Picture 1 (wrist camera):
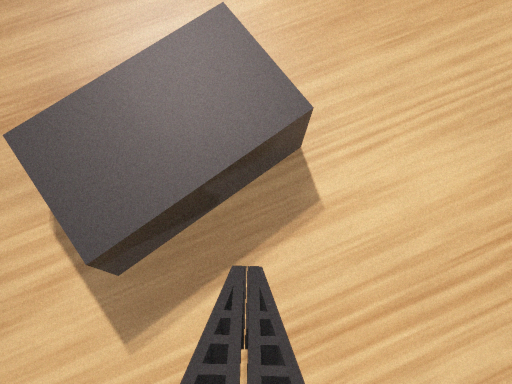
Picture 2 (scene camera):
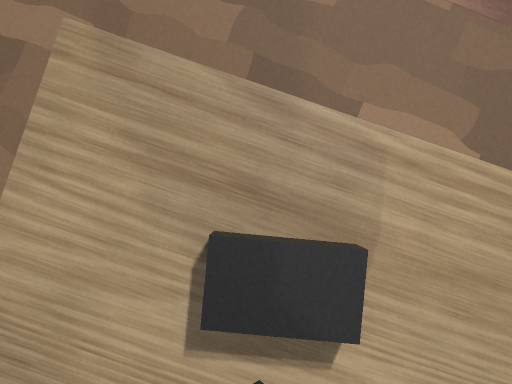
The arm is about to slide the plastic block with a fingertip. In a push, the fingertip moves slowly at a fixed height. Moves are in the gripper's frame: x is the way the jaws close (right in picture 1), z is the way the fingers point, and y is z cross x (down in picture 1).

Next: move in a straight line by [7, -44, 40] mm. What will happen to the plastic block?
It slides, and turns counterclockwise by about 15° (seen from above).

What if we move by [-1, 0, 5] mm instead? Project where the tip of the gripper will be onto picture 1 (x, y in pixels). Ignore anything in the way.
[244, 267]
